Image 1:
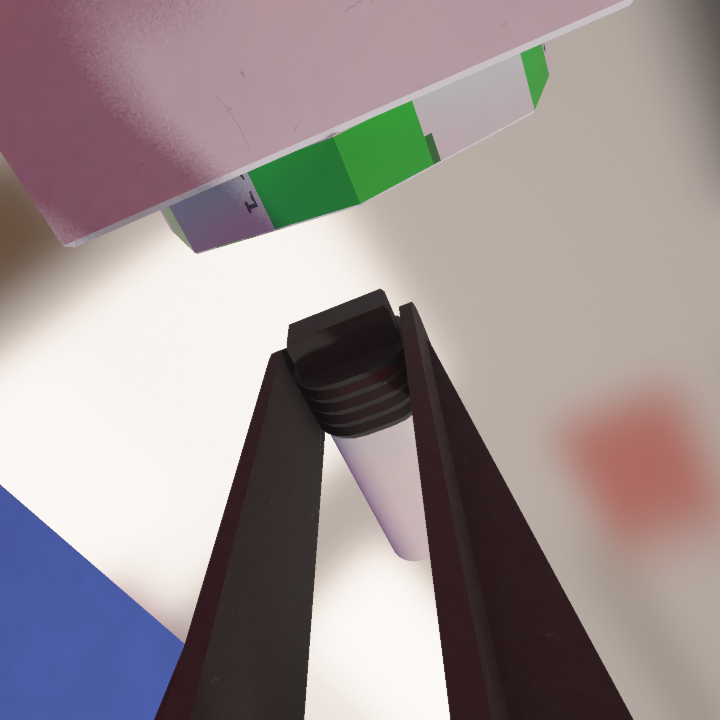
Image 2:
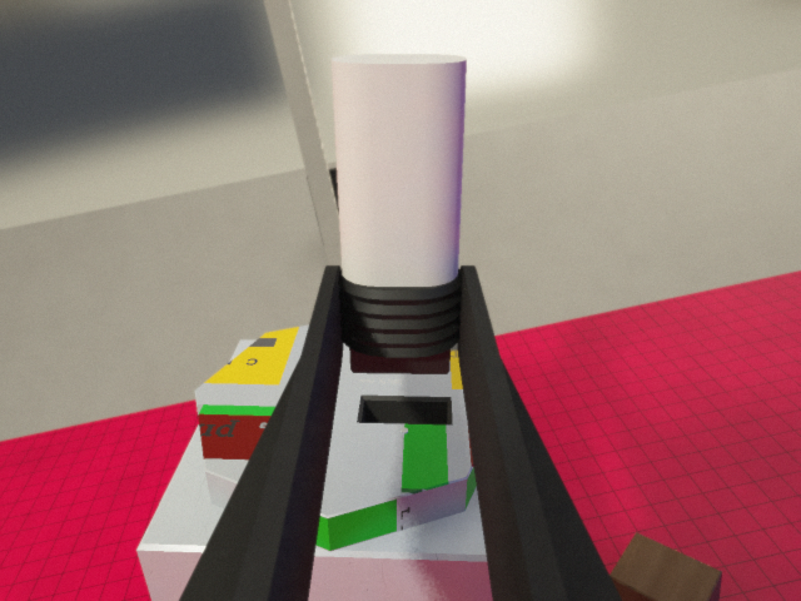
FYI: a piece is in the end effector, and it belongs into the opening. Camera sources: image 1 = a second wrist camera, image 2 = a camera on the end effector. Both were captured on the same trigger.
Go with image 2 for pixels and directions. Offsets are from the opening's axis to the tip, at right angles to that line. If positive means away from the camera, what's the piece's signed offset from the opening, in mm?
-13.7 mm

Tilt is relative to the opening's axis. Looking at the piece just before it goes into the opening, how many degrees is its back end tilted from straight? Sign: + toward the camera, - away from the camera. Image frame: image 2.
-2°

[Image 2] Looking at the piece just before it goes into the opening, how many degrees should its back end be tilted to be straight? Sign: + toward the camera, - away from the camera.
+2°

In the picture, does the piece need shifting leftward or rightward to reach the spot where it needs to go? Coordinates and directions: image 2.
It needs shifting rightward.
